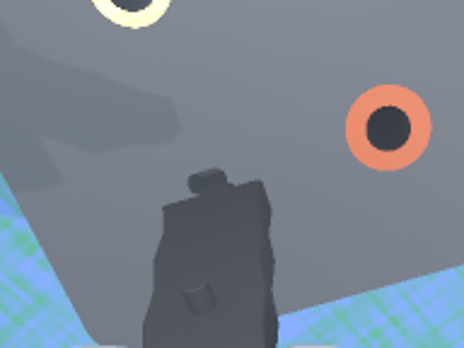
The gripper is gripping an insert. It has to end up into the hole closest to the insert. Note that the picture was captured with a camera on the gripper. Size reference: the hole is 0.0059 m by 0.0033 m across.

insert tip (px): (219, 185)
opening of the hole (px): (207, 181)
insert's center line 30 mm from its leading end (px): (213, 296)
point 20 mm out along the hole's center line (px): (198, 238)
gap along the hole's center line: 10.8 mm
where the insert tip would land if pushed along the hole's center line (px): (222, 158)
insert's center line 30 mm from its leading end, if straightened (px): (205, 288)
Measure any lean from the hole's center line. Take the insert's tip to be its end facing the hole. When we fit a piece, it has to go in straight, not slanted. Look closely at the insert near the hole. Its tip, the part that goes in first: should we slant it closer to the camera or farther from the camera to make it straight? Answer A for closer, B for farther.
B
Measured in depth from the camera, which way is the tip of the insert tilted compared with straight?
Toward the camera
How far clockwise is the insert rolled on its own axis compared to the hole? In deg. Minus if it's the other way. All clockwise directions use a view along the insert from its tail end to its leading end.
+1
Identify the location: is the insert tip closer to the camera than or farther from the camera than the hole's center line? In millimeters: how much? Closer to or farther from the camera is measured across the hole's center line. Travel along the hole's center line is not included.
closer, 4.0 mm
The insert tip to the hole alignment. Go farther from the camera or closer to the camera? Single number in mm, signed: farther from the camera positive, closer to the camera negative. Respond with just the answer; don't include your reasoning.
+4.0
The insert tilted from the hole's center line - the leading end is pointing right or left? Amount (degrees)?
left, 2 degrees
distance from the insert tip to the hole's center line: 4.3 mm
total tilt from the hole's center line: 2 degrees
